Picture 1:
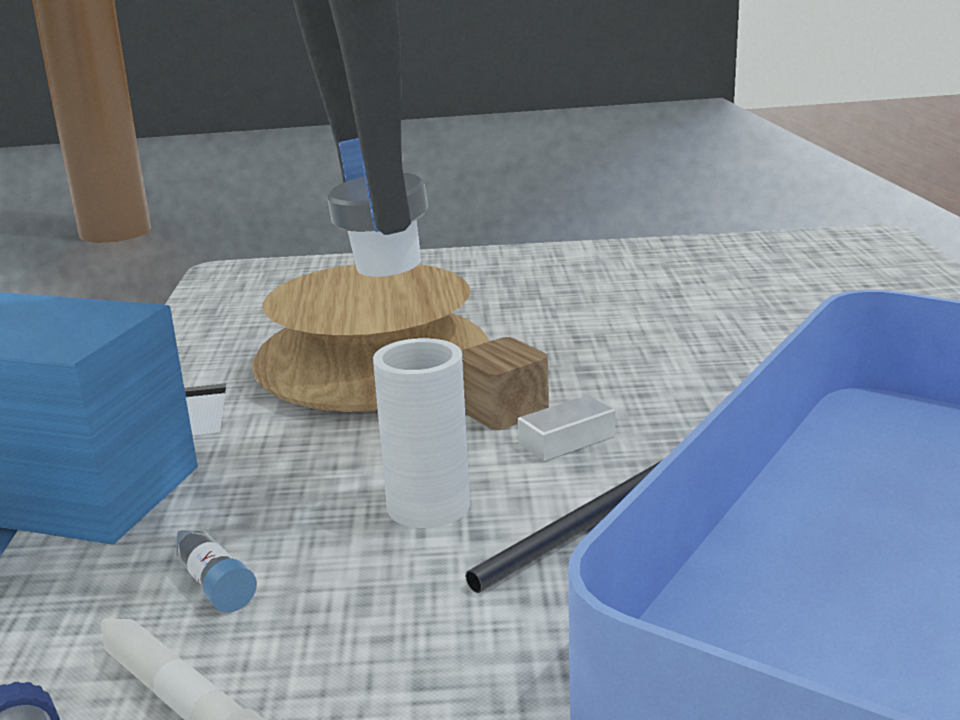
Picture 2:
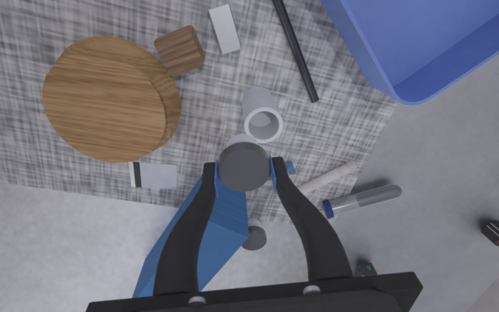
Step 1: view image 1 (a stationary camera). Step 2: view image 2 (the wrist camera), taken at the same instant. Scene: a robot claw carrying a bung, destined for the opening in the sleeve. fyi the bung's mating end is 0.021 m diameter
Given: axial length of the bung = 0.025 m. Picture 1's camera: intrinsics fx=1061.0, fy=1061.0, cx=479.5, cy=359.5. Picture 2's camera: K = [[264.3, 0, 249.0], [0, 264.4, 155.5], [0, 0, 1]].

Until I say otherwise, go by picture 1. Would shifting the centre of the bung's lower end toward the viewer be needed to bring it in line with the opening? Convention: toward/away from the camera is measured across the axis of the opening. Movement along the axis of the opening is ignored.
yes
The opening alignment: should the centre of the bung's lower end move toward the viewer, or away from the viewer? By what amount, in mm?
14.9 mm toward
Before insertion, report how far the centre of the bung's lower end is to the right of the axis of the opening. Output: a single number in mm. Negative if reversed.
-6.5
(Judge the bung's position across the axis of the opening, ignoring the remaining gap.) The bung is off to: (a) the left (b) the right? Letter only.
a
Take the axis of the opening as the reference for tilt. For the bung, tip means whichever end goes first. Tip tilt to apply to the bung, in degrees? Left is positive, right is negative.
+5°
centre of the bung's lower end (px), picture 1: (389, 264)
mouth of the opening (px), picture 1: (417, 355)
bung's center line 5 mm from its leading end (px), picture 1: (386, 249)
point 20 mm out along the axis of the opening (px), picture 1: (413, 294)
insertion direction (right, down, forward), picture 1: [0.04, 0.91, 0.40]
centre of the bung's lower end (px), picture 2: (242, 147)
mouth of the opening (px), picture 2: (263, 125)
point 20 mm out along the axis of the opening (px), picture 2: (267, 138)
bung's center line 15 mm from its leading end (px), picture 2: (243, 162)
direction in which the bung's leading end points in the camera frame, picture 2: [-0.07, -0.57, 0.82]
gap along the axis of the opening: 24.9 mm
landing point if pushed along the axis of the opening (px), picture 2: (241, 131)
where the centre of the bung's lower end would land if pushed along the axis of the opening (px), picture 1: (395, 338)
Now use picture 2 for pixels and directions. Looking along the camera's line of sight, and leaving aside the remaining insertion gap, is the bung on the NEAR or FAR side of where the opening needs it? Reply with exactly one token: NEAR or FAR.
FAR
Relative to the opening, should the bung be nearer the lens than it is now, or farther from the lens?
Nearer
